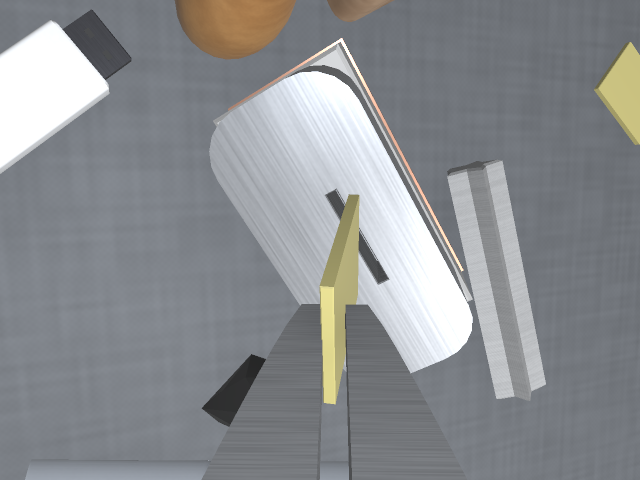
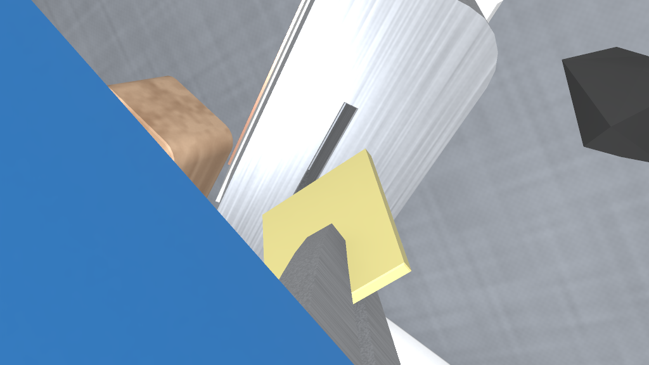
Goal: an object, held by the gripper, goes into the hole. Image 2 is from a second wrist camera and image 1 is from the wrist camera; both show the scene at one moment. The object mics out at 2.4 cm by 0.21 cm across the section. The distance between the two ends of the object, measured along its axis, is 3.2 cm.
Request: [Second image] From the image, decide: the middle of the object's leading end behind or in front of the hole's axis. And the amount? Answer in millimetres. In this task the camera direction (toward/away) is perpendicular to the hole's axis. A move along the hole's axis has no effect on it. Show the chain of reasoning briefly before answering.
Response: The second image: leading end at (315,185), hole at (323,155)
The first image: leading end at (353,246), hole at (358,238)
Let g be the gap along the axis, d the offset away from the second image's camera, and s the offset to the right in the second image
s ≈ -0.6 mm
In the second image it looks 5.9 mm out along the axis: 0.51 g + 0.86 d = 5.9
In the first image it looks 1.7 mm out along the axis: 0.37 g - 0.62 d + 0.69 s = 1.7
Solving: g = 8.6 mm, d = 1.7 mm
So: Behind, 1.7 mm
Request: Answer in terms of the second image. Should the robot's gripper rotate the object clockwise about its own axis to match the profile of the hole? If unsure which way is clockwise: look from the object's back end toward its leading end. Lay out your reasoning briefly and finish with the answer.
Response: Across its leading end, its midline runs from (265,217) to (368,151)
Matched to the hole, that would run from (290,231) to (343,134)
So it's rolled about 30° clockwise
So: No
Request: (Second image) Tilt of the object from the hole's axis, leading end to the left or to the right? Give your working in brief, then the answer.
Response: Leading end at (315,185)
10 mm back along its center line: (321,216)
If it were straight, that would be at (311,216)
The difference has a component of 10.0 px to the right
At about 5.68 px/mm, that's 10.0 / 5.68 = 1.8 mm
Its back end leans asin(1.8 / 10) = 10° that way, so its leading end points to the left
So: Left
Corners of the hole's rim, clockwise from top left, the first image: (326,195), (336,190), (388,279), (378,283)
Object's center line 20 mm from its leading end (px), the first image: (339,304)
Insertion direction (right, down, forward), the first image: [0.07, -0.39, 0.92]
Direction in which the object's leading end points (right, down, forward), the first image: [0.18, -0.51, 0.84]
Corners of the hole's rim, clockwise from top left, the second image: (344,103), (356,109), (303,201), (293,196)
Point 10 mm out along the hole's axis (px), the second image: (319,182)
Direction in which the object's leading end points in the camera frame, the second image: [-0.11, -0.55, 0.83]
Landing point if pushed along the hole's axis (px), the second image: (319,162)
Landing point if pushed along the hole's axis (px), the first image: (354,231)
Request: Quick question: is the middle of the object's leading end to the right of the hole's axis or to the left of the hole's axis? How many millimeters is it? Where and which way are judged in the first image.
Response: Left, 0.9 mm
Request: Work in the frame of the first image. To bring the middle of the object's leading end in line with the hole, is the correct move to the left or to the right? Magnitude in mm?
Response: Right, 0.9 mm
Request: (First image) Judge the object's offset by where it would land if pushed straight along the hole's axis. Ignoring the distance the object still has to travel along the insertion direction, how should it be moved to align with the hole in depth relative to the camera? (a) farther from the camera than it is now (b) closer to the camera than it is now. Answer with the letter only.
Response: a
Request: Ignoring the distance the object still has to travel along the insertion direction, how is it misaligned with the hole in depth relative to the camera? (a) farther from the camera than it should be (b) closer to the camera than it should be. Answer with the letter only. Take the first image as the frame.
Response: b
